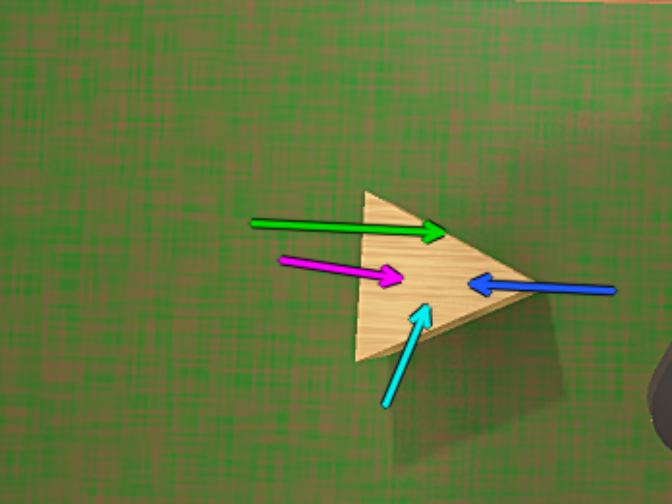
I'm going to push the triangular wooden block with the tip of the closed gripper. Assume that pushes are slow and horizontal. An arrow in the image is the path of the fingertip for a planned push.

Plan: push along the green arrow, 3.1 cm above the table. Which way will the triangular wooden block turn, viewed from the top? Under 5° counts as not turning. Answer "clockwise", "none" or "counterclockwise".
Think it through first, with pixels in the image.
The push goes from (253, 223) to (441, 232).
In the image, it goes mostly right.
The center of mass is at (432, 281). Projected to the push's height, it's at (427, 280).
The push's line passes above the center of mass.
Pushing right, above the center of mass, turns it clockwise.
Answer: clockwise
